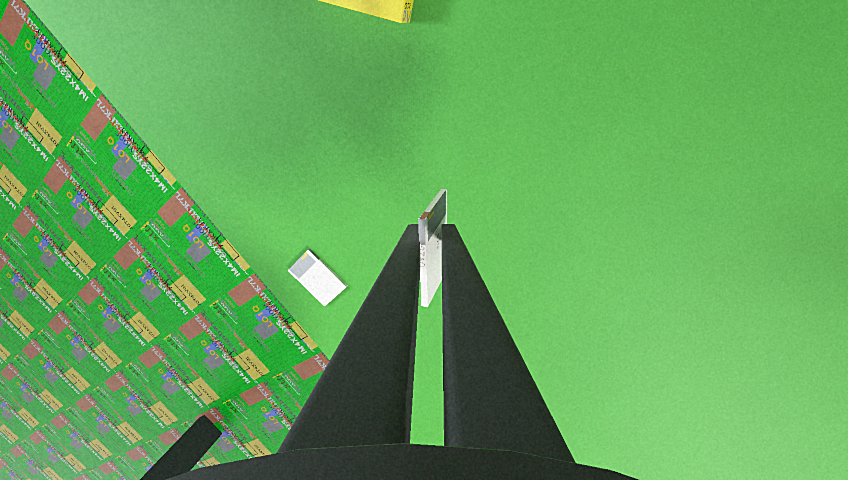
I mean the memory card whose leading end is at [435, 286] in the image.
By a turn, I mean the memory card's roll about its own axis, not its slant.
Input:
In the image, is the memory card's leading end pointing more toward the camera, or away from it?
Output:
Away

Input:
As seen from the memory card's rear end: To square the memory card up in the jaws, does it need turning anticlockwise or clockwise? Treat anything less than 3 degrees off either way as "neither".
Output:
Anticlockwise
